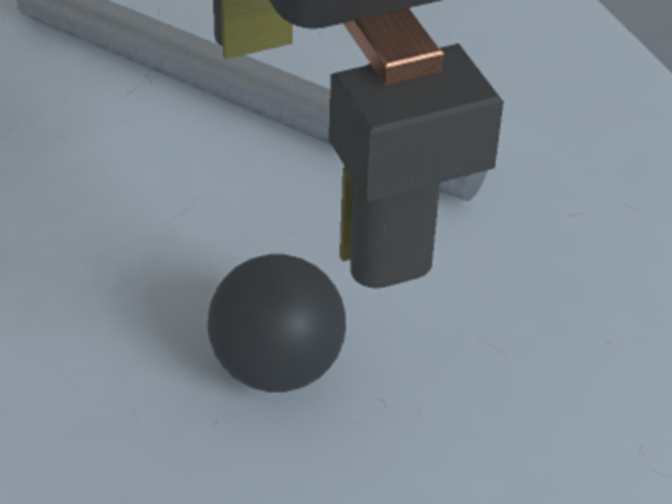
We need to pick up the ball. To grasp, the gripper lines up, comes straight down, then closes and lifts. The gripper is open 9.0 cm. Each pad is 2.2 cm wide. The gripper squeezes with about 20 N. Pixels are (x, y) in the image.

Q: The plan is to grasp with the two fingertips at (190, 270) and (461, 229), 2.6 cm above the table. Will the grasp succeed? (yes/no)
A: no
